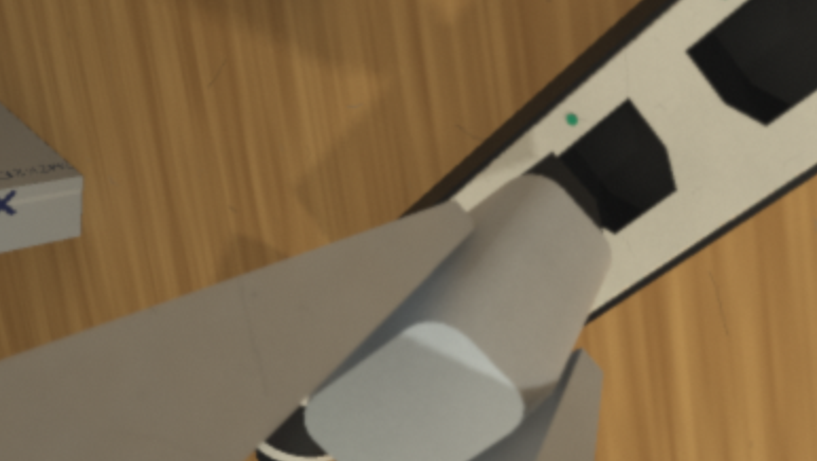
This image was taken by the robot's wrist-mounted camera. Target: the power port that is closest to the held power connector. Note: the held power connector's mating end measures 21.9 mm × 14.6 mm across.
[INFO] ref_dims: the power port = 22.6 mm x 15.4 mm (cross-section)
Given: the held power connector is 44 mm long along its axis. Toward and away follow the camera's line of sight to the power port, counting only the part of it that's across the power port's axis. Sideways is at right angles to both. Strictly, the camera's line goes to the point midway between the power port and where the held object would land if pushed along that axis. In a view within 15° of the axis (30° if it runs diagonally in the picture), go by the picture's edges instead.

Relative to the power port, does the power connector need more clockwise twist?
No.

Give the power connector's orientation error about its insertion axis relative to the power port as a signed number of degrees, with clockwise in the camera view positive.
3°

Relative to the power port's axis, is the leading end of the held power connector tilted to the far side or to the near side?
far side

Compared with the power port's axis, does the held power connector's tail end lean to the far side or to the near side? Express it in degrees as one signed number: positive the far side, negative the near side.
-19

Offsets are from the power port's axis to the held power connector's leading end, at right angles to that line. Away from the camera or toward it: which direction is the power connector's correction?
Toward the camera.

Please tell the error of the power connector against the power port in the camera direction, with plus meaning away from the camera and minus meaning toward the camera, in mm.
+1 mm

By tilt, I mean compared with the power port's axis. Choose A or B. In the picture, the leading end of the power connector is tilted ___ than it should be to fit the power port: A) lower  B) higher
B

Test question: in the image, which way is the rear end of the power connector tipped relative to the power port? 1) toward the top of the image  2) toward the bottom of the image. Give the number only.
2
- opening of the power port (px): x=614, y=173
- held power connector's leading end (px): x=530, y=233
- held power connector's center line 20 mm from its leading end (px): x=485, y=302
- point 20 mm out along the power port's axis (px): x=536, y=229

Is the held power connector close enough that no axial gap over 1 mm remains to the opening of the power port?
no
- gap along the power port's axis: 20 mm
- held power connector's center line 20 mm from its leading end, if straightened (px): x=432, y=303
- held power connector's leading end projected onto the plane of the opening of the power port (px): x=610, y=176
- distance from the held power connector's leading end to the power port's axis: 1 mm
